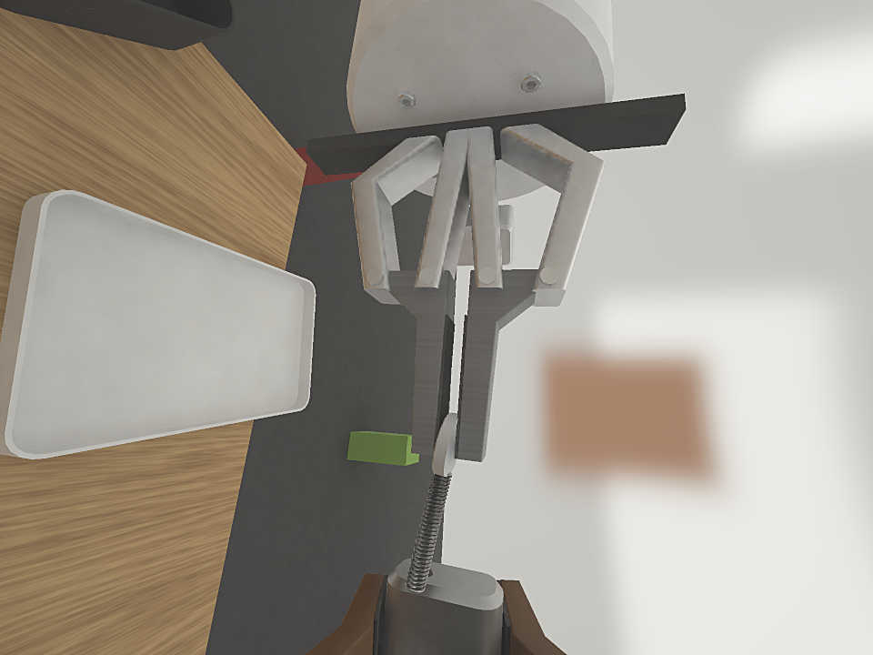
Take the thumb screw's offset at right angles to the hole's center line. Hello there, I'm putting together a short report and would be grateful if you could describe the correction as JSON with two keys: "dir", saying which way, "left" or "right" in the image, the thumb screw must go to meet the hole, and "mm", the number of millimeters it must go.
{"dir": "right", "mm": 2}
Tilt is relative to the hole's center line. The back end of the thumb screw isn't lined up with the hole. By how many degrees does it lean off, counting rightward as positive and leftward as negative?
+10°
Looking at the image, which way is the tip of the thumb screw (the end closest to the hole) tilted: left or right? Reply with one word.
left
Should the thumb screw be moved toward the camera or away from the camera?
away from the camera
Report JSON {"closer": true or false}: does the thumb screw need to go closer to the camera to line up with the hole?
{"closer": false}
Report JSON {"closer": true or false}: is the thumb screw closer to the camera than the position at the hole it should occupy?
{"closer": true}
